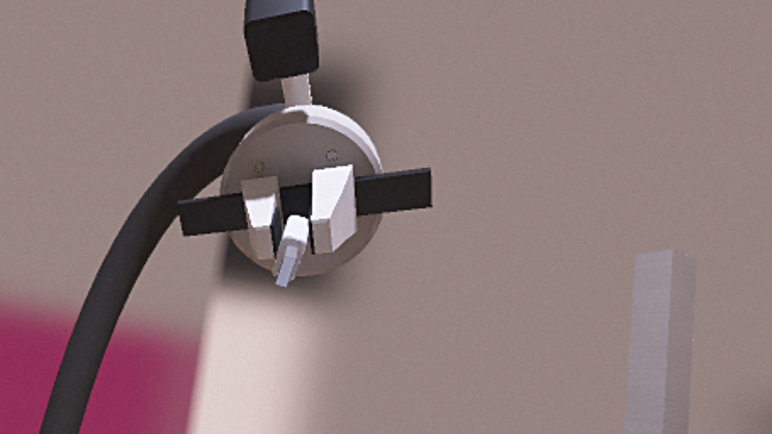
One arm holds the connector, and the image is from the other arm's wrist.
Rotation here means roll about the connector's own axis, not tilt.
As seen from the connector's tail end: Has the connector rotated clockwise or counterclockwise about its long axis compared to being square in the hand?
counterclockwise

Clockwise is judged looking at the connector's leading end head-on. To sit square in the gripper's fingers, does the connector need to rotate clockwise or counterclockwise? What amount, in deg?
counterclockwise, 24°
